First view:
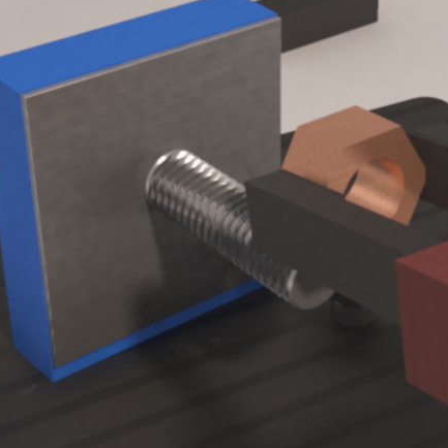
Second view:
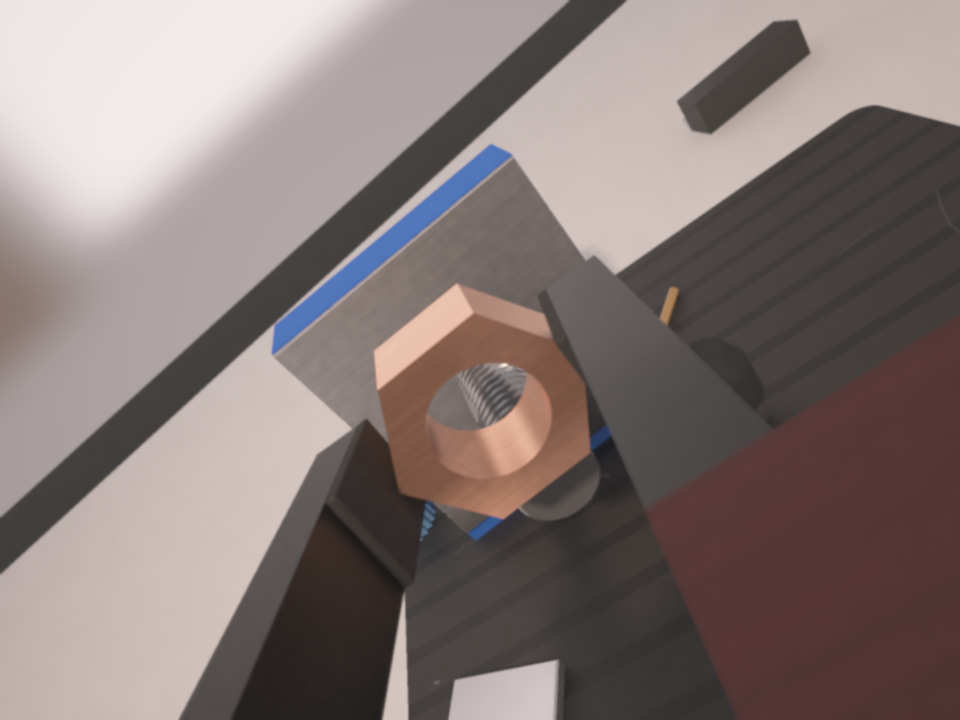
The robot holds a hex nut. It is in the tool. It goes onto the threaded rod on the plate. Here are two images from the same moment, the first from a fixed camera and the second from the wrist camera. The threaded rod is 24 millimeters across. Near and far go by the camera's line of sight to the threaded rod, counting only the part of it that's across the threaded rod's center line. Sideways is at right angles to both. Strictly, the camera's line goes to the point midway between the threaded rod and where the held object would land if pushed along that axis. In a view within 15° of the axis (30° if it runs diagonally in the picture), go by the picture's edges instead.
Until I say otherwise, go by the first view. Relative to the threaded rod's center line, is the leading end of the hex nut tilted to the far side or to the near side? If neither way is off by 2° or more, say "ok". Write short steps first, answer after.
If it were straight, the hex nut would be seen about 50° from end-on
It's seen about 46° from end-on
Its tail end leans 50 - 46 = 4° to the near side, so its leading end points to the far side
Answer: Far side

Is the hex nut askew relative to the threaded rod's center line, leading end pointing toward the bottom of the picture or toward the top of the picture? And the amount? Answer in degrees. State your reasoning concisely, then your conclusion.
Leading end at (328, 173)
20 mm back along its center line: (372, 195)
If it were straight, that would be at (373, 200)
The difference has a component of 3.3 px toward the top of the picture
At about 3.4 px/mm, that's 3.3 / 3.4 = 1.0 mm
Its tail end leans asin(1.0 / 20) = 3° that way, so its leading end points toward the bottom of the picture
Answer: Down, 3°

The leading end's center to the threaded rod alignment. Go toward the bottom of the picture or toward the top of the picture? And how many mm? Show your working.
Leading end at (328, 173), threaded rod at (318, 278)
Gap along the axis ≈ 1.9 mm
Pushed straight on, it lands at (324, 170)
Its miss has a component of 93.9 px toward the top of the picture
Scale that way ≈ 3.22 px/mm
Offset = 93.9 / 3.22 = 29.2 mm
Answer: Down, 29.2 mm

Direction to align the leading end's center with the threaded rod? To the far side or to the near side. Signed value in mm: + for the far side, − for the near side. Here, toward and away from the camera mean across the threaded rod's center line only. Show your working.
The first view: leading end at (328, 173), threaded rod at (318, 278)
The second view: leading end at (471, 380), threaded rod at (558, 484)
Let g be the gap along the axis, d the offset away from the first view's camera, and s the offset downward in the first view
s ≈ -29.2 mm
In the first view it looks -15.5 mm out along the axis: 0.78 g + 0.62 d + 0.03 s = -15.5
In the second view it looks -4.7 mm across the axis (right is positive): 0.82 d - 0.57 s = -4.7
Solving: g = 1.9 mm, d = -26.0 mm
Answer: 26.0
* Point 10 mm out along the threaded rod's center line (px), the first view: (338, 292)
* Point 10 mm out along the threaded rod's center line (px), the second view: (572, 508)
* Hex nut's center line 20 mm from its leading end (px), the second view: (489, 422)
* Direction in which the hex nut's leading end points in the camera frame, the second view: [-0.17, -0.36, 0.92]
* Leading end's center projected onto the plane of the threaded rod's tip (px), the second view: (469, 377)
